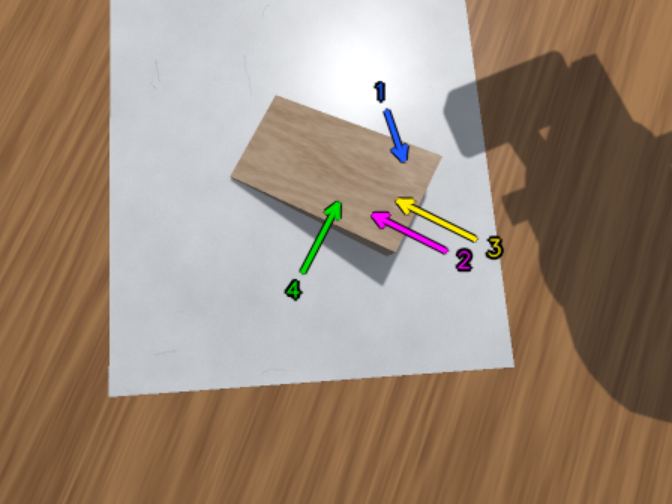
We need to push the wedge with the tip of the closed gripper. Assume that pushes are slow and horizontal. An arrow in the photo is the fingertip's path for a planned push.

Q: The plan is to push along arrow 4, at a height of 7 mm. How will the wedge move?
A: It slides along with almost no turn.
